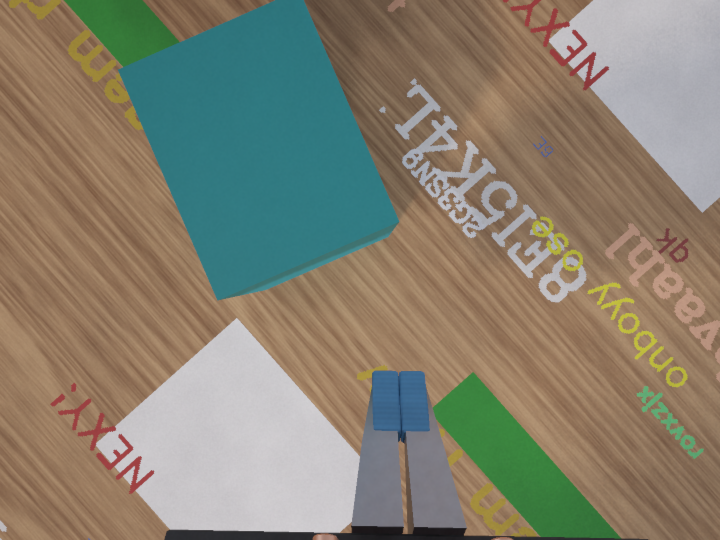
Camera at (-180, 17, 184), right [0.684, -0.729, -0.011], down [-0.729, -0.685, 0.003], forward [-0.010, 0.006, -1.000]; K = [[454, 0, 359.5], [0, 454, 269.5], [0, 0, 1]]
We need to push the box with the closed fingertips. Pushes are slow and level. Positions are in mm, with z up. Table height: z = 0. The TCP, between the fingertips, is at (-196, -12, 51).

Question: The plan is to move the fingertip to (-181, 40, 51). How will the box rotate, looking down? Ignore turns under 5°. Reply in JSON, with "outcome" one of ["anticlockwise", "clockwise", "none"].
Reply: {"outcome": "none"}

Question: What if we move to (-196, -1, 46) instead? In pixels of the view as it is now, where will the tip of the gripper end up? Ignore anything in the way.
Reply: (370, 348)

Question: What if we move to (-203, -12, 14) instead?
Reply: (378, 367)

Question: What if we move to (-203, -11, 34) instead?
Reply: (377, 375)

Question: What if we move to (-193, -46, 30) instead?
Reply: (473, 424)

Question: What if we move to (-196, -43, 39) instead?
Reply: (466, 434)

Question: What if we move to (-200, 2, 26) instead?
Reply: (355, 341)
